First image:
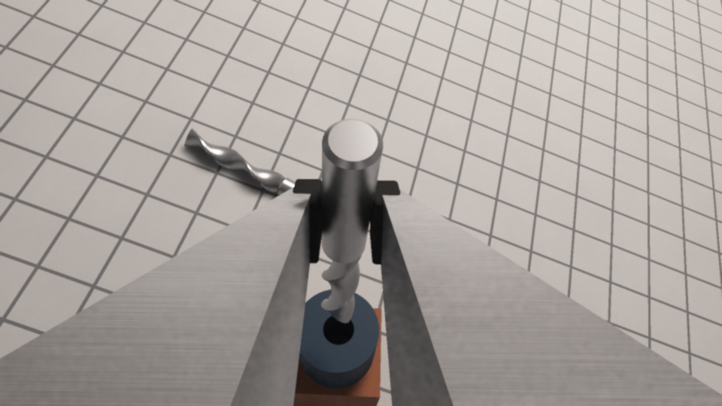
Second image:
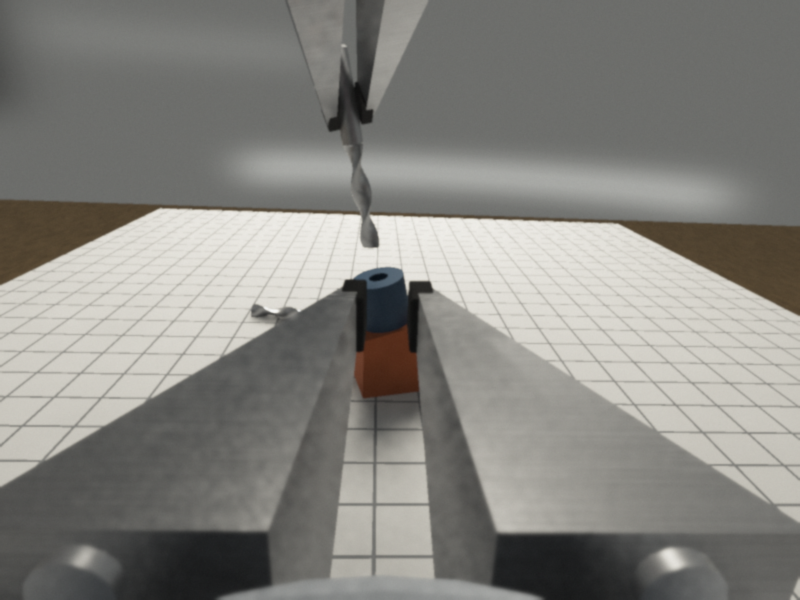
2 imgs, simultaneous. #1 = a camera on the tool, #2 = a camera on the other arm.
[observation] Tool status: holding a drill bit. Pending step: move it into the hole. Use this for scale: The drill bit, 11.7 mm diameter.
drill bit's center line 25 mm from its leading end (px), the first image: [339, 287]
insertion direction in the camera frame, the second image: [0.17, 0.89, 0.43]

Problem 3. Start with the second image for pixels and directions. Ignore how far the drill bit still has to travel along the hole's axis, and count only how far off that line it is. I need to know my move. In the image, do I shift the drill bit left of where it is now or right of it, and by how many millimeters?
Right of it, 1 mm
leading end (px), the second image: [370, 246]
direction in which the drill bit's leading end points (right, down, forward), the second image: [0.14, 0.89, 0.44]
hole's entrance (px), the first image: [338, 329]
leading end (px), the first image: [337, 310]
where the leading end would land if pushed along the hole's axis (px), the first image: [337, 327]
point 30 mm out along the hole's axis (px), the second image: [369, 231]
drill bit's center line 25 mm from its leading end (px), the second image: [363, 206]

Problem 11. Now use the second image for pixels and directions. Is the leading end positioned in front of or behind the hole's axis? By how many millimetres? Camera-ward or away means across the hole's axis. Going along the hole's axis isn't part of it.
behind, 1 mm

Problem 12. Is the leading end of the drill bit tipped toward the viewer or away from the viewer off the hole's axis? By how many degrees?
away, 1°
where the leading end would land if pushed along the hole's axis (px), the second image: [377, 276]

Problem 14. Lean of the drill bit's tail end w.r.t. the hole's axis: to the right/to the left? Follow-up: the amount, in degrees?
right, 2°
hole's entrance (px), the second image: [378, 277]
